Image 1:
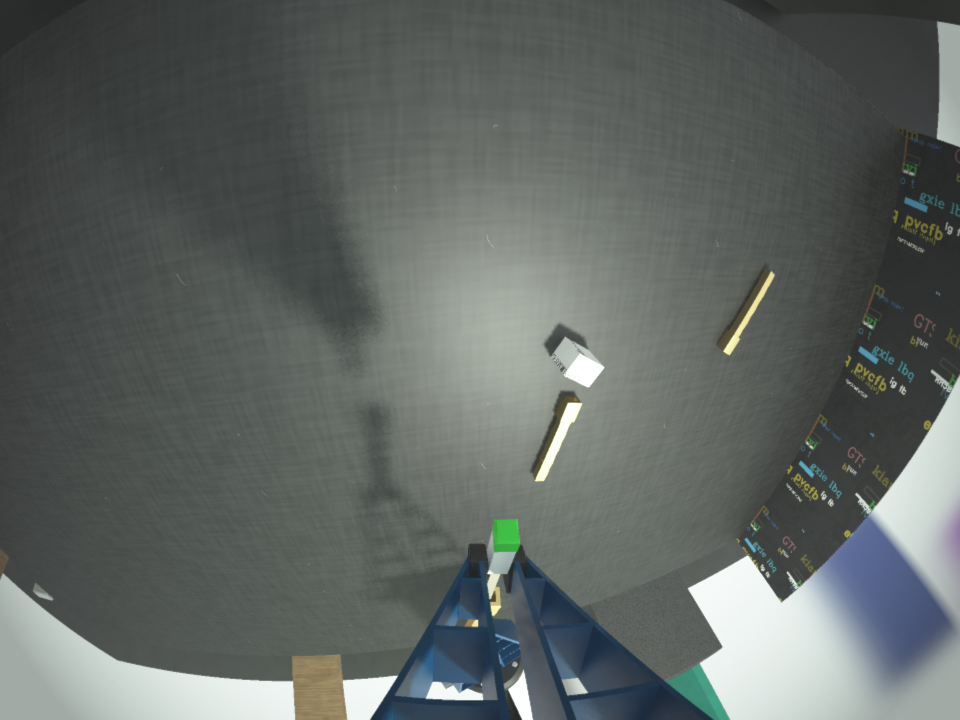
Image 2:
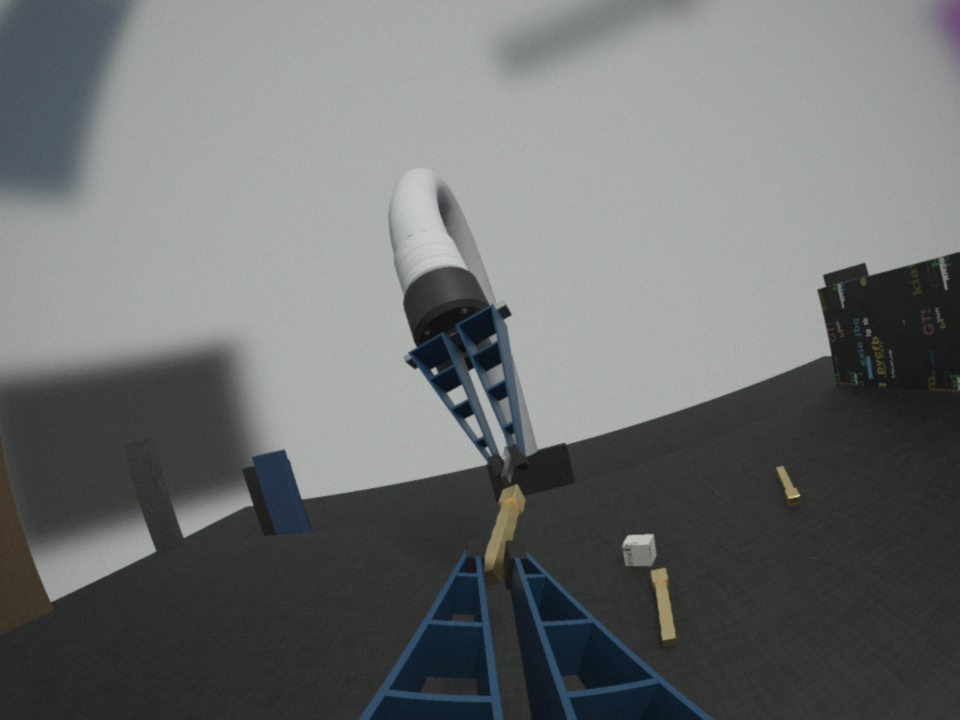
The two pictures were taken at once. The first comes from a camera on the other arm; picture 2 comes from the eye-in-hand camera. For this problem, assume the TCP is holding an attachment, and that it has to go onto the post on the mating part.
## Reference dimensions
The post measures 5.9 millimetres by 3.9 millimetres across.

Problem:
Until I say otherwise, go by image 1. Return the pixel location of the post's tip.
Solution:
[486, 593]
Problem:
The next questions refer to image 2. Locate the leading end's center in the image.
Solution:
[514, 495]
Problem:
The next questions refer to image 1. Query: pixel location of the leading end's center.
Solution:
[491, 596]
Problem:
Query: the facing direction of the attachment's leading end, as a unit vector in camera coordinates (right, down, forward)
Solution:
[0.17, -0.80, -0.57]
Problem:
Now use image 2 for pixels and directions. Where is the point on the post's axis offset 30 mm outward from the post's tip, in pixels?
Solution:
[500, 501]
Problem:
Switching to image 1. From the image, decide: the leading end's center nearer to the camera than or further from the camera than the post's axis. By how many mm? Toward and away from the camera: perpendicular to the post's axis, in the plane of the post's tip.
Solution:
6.1 mm further
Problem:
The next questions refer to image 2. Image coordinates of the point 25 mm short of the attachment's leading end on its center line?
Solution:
[508, 516]
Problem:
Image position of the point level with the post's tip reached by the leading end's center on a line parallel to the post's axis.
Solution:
[516, 483]
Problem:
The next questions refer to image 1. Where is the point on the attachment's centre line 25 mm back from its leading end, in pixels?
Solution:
[482, 610]
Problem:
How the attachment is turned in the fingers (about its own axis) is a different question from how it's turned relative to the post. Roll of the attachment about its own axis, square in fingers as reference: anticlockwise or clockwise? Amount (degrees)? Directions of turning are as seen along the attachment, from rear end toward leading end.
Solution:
32.3° anticlockwise
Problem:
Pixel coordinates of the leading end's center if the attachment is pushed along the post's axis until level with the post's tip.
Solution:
[496, 584]
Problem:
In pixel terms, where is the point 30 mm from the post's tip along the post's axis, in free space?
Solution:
[479, 612]
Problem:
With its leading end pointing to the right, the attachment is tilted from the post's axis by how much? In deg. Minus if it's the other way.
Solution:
3.9
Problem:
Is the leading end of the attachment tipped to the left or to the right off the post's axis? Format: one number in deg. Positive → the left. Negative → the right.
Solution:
-3.9
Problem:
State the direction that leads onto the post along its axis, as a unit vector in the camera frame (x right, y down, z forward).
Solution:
[0.10, -0.82, -0.57]
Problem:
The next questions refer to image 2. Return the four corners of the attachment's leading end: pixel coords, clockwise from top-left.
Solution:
[502, 489], [517, 483], [525, 500], [511, 505]
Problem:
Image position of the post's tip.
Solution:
[505, 480]
